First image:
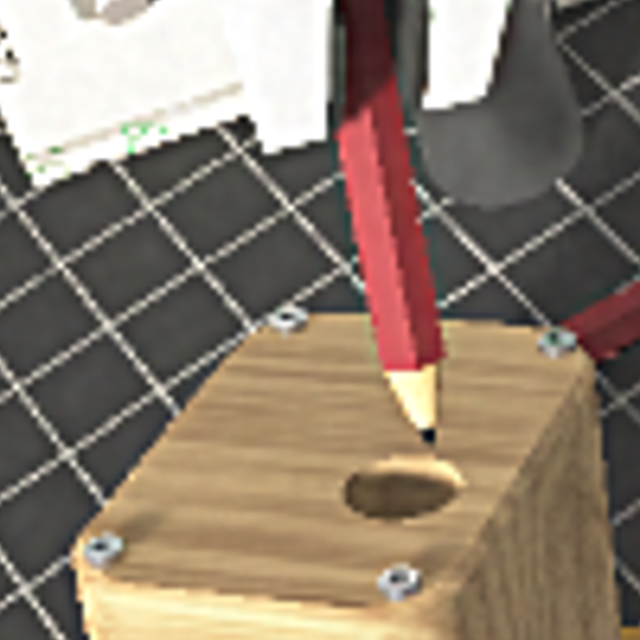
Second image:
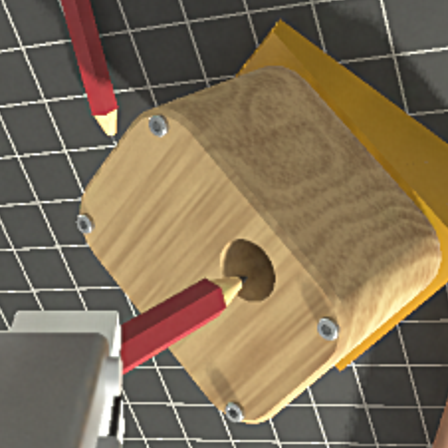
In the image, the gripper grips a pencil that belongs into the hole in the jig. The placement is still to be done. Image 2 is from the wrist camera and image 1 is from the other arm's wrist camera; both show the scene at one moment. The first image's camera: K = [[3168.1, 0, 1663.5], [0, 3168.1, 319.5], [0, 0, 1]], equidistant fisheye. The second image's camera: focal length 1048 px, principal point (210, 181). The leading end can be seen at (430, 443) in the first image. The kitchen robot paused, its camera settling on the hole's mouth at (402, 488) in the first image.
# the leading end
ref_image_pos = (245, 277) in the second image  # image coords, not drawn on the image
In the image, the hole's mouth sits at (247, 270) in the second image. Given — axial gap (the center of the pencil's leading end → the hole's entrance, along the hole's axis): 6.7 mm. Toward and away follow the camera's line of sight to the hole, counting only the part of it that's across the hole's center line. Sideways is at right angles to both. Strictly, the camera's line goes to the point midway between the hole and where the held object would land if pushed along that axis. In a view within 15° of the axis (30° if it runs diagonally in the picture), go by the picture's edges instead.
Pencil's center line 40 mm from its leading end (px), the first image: (359, 70)
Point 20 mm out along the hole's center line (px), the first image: (380, 314)
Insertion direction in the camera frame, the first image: [-0.08, 0.89, 0.46]
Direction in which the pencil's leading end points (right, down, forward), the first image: [0.02, 0.91, 0.42]
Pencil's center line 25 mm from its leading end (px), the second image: (149, 333)
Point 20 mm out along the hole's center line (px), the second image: (183, 310)
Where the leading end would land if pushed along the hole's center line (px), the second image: (265, 264)
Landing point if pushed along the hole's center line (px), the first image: (437, 500)

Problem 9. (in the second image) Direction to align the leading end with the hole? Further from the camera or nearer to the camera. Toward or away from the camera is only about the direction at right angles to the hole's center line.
Further

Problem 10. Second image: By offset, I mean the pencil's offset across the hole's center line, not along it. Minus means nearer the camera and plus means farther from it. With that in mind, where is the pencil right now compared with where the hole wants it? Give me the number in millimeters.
-5 mm

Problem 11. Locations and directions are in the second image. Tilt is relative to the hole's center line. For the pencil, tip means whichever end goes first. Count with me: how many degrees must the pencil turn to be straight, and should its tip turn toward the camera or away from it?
6 degrees, away from the camera.
